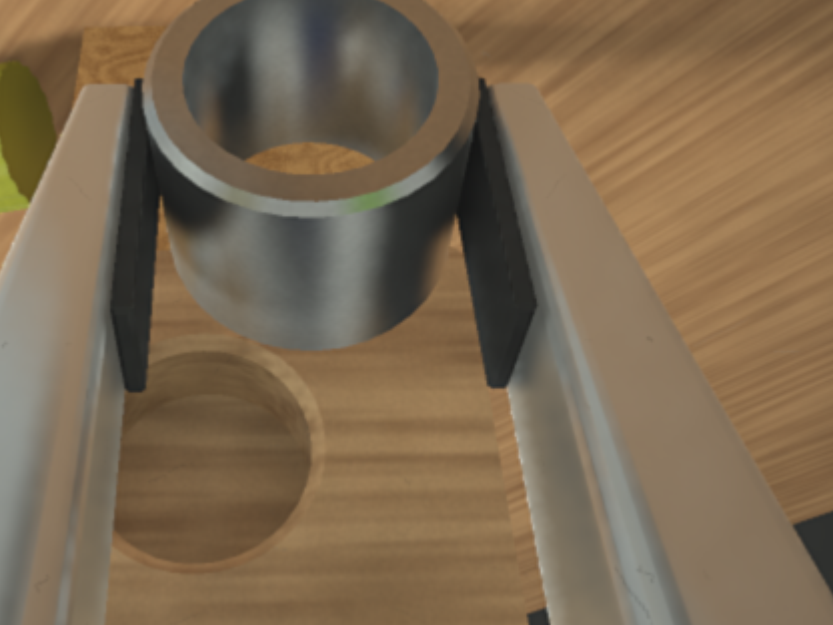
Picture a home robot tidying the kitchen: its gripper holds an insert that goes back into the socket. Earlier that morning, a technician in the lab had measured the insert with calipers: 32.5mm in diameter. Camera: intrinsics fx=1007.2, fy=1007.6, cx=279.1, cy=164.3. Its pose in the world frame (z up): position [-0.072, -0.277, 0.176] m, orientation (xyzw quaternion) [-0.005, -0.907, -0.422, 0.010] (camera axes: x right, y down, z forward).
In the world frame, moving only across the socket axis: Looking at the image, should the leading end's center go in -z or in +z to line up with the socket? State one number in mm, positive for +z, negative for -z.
5.5
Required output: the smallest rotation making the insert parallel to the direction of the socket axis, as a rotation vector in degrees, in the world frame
[2, 0, -1]
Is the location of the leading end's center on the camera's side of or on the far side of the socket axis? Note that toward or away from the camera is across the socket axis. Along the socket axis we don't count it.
Far side
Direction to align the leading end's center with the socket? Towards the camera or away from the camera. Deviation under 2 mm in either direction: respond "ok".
Towards
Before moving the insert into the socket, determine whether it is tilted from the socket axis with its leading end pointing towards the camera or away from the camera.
Away
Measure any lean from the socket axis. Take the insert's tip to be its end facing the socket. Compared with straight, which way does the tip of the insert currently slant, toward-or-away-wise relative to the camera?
Away from the camera
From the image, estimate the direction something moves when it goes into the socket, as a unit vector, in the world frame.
[0.00, 1.00, 0.00]
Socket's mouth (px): x=199, y=444
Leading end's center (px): x=309, y=224
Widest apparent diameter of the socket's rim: 228 px
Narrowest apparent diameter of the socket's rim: 211 px
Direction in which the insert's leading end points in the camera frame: [0.02, 0.61, 0.79]
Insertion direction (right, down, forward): [0.00, 0.64, 0.77]
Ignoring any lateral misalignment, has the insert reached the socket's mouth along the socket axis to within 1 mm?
No
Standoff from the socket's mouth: 46.5 mm
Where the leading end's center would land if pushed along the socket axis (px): x=302, y=408
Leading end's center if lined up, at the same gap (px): x=173, y=265
